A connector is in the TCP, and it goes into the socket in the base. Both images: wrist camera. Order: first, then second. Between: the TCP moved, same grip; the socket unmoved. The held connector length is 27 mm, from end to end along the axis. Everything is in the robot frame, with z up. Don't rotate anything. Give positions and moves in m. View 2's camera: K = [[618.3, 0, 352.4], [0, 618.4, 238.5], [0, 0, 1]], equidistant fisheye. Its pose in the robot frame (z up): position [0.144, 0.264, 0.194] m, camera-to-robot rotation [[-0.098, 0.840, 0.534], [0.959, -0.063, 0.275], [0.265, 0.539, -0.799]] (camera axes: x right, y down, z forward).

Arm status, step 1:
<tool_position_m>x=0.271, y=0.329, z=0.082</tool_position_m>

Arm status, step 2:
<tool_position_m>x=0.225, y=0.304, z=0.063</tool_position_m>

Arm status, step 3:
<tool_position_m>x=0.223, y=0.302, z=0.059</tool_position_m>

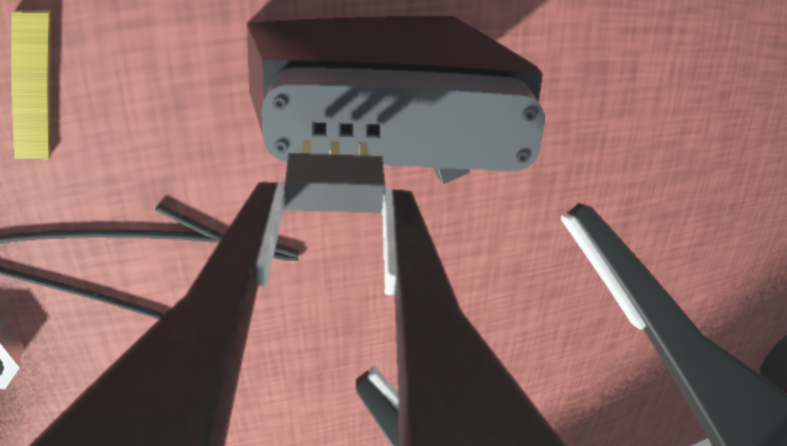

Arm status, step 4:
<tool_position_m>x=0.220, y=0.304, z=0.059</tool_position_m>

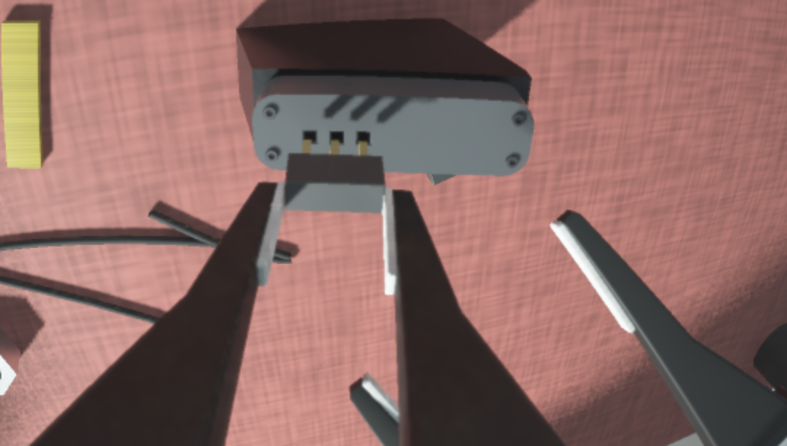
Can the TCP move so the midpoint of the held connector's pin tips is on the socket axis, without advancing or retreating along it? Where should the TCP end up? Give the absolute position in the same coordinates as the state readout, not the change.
x=0.221, y=0.305, z=0.059
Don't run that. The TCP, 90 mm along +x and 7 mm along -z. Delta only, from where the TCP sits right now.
x=0.090, y=0.000, z=-0.007
